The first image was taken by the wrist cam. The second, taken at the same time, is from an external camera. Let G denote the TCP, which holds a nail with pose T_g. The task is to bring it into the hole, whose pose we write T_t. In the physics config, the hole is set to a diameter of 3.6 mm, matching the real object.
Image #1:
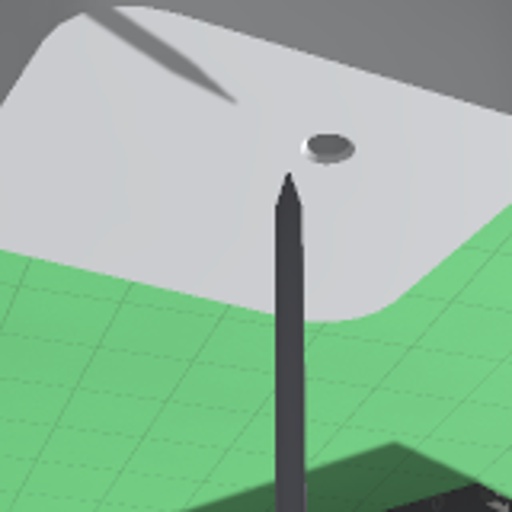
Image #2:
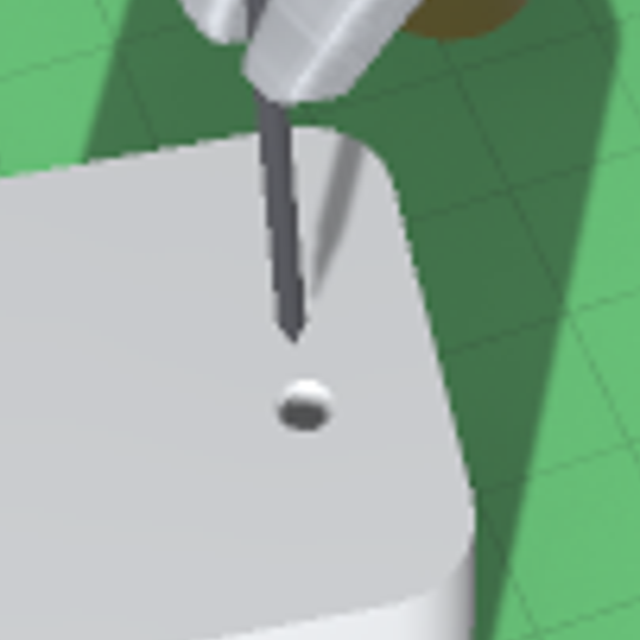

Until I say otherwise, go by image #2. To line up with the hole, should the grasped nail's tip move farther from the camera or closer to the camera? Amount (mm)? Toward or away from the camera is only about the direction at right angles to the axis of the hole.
3.7 mm closer
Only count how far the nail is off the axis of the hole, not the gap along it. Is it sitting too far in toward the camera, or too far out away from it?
Too far out away from it
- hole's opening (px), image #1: (327, 149)
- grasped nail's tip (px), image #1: (288, 173)
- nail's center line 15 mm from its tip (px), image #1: (289, 336)
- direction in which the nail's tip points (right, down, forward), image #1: [0.00, -0.83, 0.56]
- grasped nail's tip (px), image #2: (293, 343)
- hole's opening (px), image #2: (304, 405)
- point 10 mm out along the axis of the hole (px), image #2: (299, 338)
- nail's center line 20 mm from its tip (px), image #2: (280, 197)
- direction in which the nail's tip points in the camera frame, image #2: [-0.01, 0.49, 0.87]
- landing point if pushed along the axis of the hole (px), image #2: (295, 366)
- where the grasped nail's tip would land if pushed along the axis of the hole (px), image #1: (288, 138)
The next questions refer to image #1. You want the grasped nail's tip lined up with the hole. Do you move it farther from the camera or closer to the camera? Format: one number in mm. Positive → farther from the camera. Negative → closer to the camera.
+1.8
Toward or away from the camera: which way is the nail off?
Toward the camera
